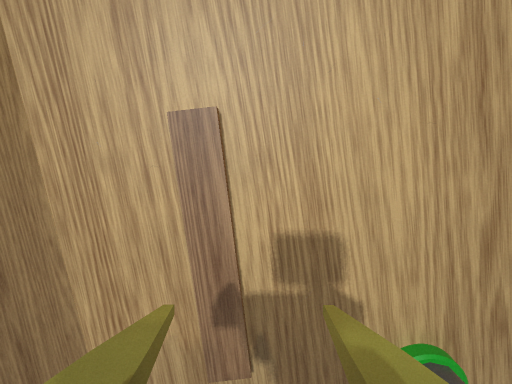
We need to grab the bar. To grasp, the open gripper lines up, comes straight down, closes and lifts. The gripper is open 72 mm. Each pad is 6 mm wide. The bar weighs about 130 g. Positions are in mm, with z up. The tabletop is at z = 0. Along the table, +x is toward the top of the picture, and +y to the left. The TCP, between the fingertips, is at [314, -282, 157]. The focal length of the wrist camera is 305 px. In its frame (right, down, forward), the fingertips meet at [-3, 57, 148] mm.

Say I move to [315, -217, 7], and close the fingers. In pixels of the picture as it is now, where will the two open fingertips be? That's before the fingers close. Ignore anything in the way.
[144, 226] and [219, 226]

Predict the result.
A finger hits the bar on the way in.

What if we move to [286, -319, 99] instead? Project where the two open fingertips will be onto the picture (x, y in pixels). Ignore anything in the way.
[251, 301] and [355, 301]

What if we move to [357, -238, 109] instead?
[118, 202] and [235, 203]

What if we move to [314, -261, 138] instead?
[144, 290] and [276, 291]

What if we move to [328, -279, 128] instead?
[181, 259] and [307, 260]

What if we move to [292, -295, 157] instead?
[202, 349] and [347, 349]

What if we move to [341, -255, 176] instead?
[94, 270] and [270, 271]

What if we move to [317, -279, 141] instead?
[176, 288] and [311, 288]

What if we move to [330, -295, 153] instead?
[201, 273] and [348, 274]
